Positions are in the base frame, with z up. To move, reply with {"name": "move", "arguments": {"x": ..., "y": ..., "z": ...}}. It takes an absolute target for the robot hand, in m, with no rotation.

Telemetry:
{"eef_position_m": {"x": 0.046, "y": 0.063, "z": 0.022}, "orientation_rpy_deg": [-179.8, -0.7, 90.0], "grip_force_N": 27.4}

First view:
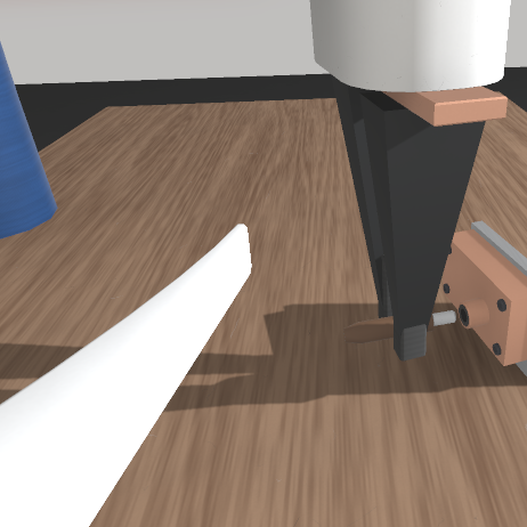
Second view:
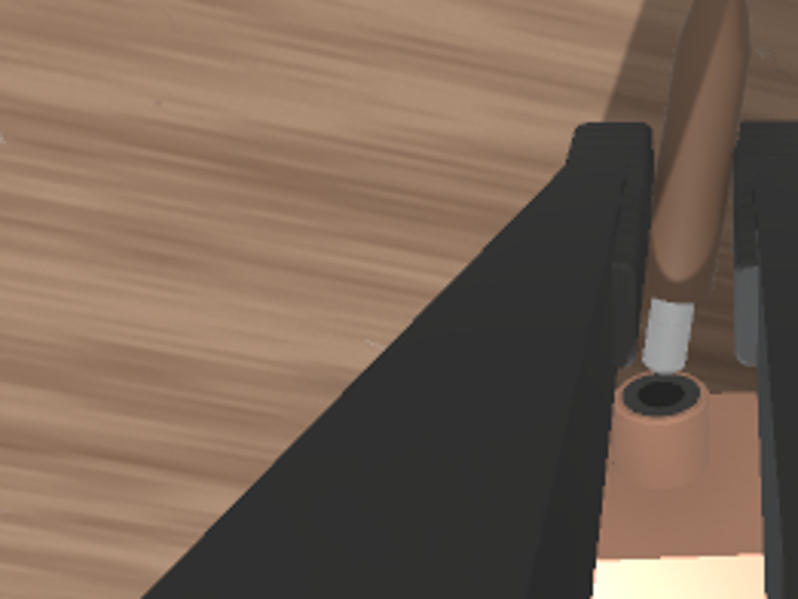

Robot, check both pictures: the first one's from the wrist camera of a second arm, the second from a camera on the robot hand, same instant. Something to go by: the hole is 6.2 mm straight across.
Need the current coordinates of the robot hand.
{"x": 0.046, "y": 0.063, "z": 0.022}
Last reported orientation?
[-179.8, -0.7, 90.0]
